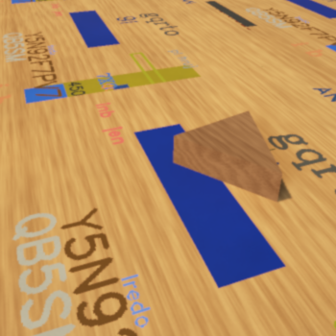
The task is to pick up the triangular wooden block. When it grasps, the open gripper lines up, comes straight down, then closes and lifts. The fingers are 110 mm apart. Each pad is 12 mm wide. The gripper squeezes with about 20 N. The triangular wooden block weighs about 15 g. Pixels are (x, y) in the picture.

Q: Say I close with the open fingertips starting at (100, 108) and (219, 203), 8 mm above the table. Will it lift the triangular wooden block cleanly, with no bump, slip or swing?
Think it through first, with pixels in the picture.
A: Way in: clear.
Between the pads: nothing. They close 3 mm to the side of it.
Answer: No.
